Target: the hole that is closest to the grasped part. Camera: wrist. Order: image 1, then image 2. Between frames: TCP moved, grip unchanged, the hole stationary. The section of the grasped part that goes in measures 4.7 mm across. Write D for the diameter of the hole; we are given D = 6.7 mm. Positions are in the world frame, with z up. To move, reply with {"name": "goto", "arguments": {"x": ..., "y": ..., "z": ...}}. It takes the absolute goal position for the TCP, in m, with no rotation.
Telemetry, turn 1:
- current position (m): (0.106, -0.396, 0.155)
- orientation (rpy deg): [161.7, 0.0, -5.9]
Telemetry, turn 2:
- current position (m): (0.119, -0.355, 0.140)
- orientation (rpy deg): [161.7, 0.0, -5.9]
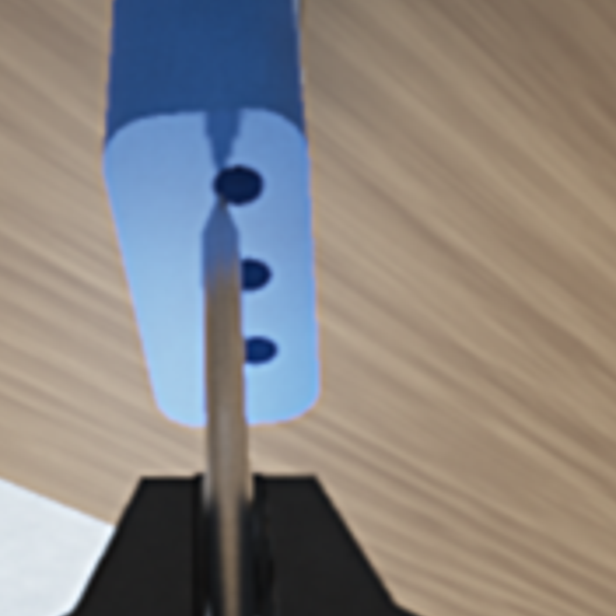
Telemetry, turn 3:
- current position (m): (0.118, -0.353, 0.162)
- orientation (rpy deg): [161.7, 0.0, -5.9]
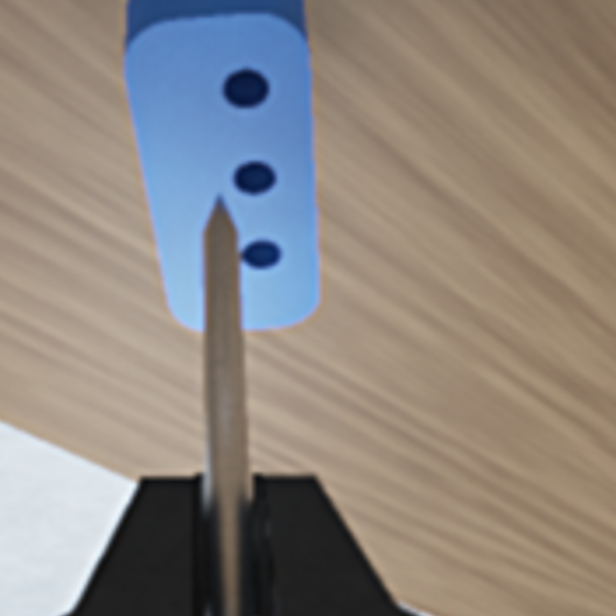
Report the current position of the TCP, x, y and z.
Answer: (0.118, -0.353, 0.162)
